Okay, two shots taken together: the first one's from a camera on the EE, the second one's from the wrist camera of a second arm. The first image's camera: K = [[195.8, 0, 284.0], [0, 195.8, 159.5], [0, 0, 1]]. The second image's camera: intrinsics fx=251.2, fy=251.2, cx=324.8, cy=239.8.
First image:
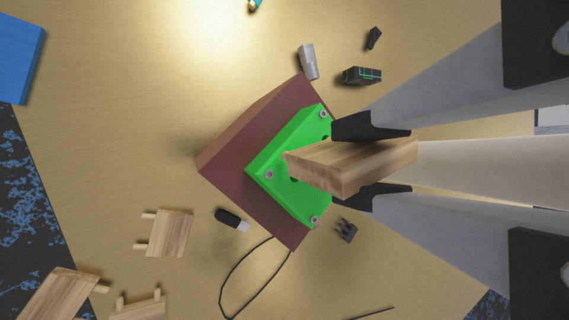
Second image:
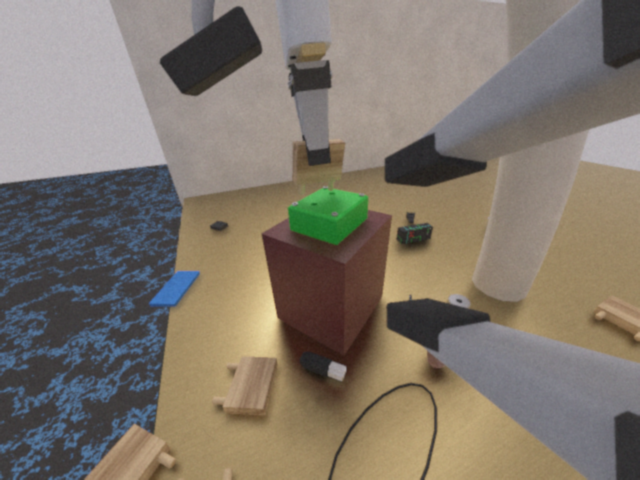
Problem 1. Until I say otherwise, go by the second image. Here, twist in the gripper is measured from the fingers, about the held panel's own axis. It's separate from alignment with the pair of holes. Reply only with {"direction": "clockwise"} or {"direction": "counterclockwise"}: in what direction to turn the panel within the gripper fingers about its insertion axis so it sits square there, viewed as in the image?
{"direction": "clockwise"}
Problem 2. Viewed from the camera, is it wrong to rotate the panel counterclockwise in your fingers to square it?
Yes
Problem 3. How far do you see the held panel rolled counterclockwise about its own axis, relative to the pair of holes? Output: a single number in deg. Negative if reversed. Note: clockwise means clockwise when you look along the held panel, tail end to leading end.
-29.6
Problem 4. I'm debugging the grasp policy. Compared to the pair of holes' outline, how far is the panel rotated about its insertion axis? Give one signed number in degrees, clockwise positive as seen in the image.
29.6°
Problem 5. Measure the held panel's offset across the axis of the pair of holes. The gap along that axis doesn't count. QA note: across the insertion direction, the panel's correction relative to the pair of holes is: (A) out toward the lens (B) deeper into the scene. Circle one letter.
A
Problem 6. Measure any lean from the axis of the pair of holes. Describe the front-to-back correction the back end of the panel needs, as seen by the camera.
Leaning away from the camera
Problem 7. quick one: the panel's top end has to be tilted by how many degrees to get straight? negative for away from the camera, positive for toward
-5.9°
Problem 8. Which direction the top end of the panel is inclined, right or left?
It is inclined to the right.
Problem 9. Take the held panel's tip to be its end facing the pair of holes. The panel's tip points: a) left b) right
a
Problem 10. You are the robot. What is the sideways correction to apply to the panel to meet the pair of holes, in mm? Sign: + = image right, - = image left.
+7.0 mm
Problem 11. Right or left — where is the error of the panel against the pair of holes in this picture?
Left
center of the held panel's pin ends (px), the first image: (308, 148)
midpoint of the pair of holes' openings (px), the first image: (311, 157)
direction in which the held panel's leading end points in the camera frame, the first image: [-0.52, -0.18, 0.84]
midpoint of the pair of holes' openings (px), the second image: (323, 198)
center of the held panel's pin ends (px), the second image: (316, 191)
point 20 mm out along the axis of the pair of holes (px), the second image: (322, 179)
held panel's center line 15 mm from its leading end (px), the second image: (317, 178)
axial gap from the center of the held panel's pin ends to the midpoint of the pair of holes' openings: 5.4 mm
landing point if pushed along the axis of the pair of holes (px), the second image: (316, 196)
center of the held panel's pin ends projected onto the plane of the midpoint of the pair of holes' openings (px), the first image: (303, 148)
